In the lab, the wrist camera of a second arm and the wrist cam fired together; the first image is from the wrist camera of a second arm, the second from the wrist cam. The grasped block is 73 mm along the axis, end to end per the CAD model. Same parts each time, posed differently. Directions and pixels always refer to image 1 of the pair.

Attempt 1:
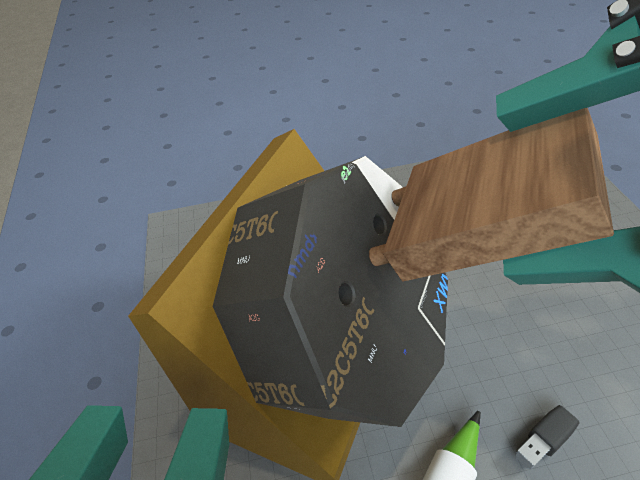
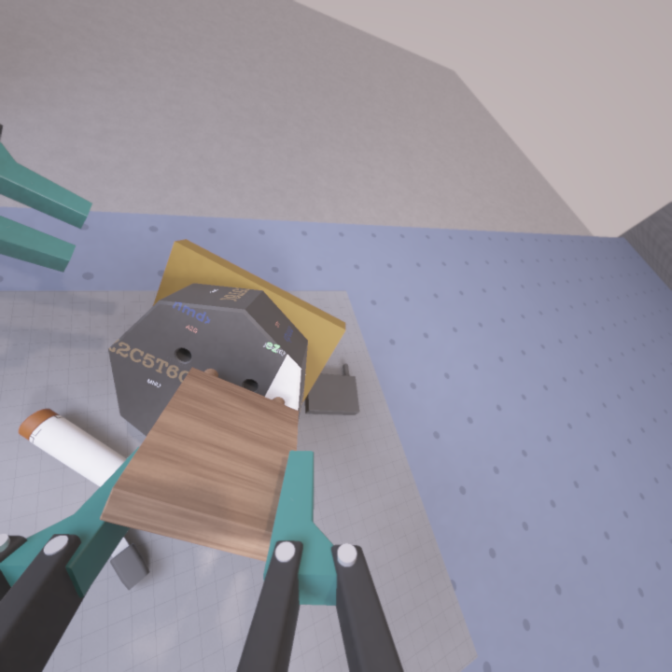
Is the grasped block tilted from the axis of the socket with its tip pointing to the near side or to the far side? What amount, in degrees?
Near side, 4.9°
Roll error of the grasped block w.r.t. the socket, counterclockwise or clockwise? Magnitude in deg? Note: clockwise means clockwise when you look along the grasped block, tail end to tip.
Clockwise, 1.6°
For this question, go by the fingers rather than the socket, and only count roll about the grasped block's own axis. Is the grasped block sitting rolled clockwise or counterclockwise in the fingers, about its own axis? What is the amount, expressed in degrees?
Clockwise, 29.3°
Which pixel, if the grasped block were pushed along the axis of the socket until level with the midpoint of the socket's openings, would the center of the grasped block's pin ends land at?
(379, 227)

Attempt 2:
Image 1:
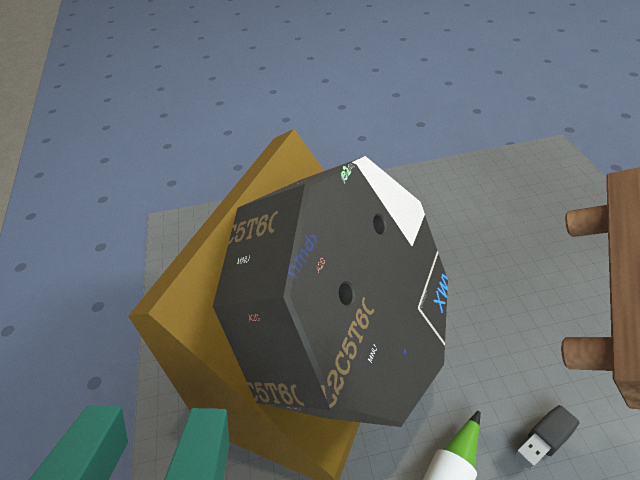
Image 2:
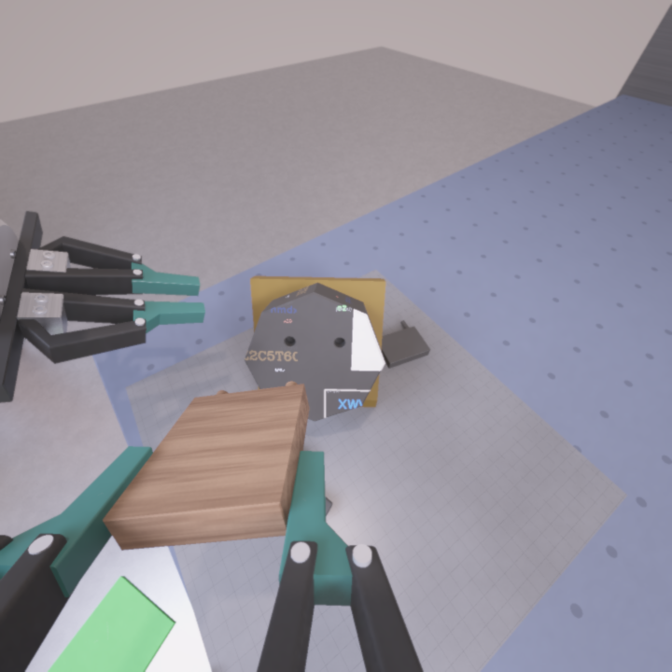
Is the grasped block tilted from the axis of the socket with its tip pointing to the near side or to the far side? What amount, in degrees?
Near side, 2.1°
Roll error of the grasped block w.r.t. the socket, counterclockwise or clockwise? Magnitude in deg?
Counterclockwise, 9.6°
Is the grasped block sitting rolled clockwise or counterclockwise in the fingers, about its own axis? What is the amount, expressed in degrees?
Counterclockwise, 9.6°
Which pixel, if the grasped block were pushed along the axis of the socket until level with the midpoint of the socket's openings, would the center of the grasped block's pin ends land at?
(340, 305)

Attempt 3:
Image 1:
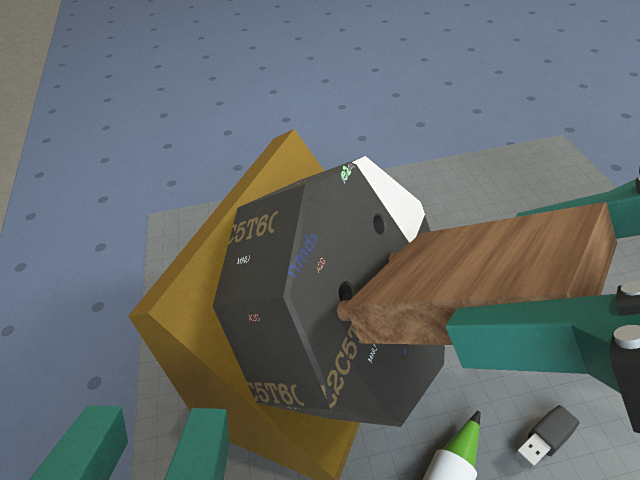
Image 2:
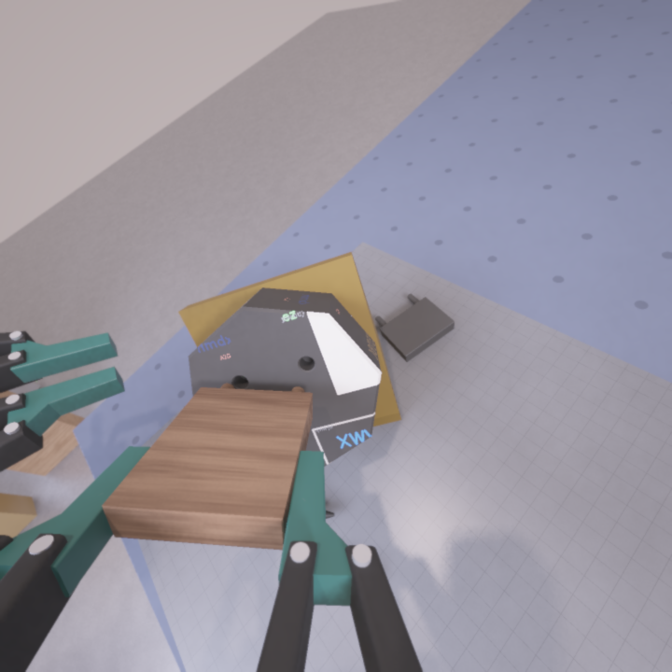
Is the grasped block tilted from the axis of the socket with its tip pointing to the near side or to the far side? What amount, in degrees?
Far side, 1.3°
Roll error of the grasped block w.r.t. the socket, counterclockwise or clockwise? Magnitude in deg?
Clockwise, 19.0°
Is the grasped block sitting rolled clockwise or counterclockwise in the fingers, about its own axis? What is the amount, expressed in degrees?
0.0°
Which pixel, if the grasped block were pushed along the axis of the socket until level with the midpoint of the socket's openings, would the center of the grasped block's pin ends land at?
(366, 285)

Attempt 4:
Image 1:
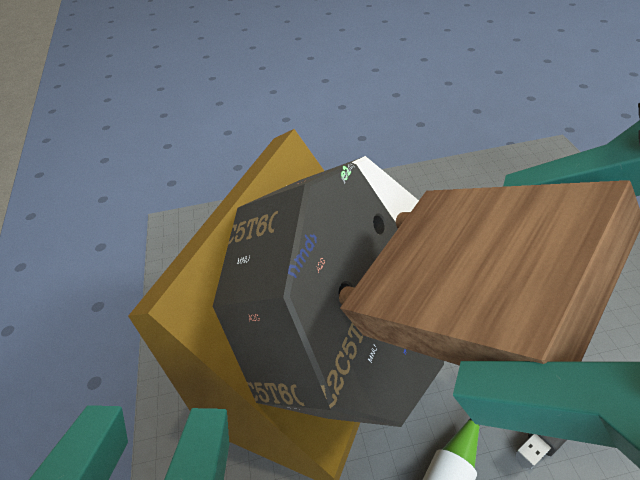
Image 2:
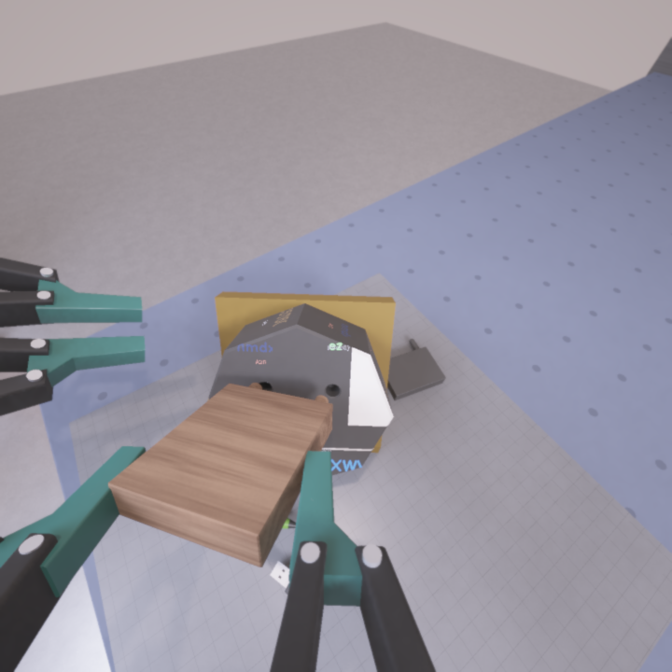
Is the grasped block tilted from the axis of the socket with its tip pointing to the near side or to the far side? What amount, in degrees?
Far side, 12.5°
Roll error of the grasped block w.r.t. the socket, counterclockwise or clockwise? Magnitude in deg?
Counterclockwise, 0.7°
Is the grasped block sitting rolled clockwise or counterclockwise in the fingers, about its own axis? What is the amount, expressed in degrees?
Counterclockwise, 0.1°
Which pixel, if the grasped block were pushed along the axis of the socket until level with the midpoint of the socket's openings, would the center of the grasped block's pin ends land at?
(357, 260)

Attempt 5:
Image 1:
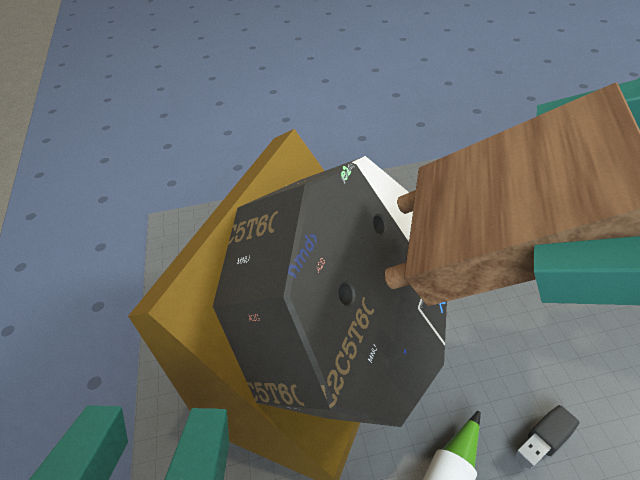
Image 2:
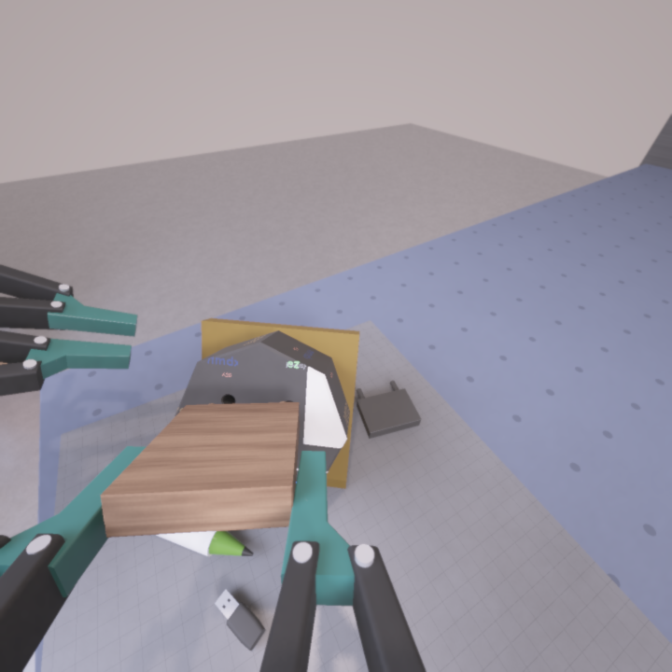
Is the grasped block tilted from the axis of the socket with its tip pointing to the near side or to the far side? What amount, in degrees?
Near side, 7.2°
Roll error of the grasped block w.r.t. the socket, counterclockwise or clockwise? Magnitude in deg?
Counterclockwise, 3.8°
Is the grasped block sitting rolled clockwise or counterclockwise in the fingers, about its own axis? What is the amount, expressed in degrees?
Counterclockwise, 0.7°
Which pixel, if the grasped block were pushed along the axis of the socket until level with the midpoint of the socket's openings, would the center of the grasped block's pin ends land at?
(357, 247)

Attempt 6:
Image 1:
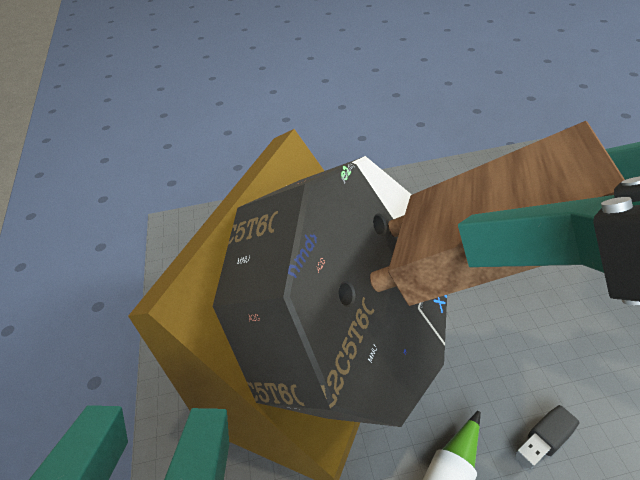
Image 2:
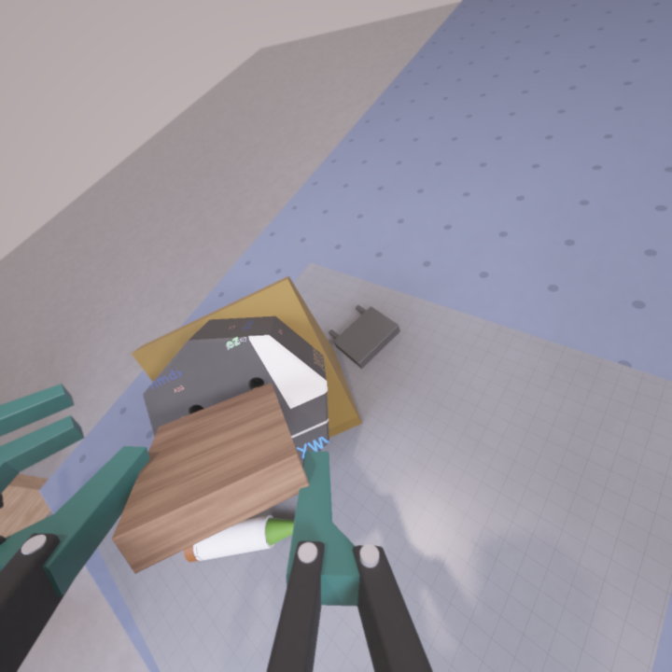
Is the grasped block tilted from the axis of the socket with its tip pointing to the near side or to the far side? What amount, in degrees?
Near side, 11.6°
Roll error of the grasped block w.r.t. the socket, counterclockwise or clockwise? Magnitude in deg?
Clockwise, 9.4°
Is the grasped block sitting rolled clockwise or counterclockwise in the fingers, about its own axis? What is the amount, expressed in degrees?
Counterclockwise, 17.5°
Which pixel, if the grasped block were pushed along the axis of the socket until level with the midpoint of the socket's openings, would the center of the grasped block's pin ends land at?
(364, 257)
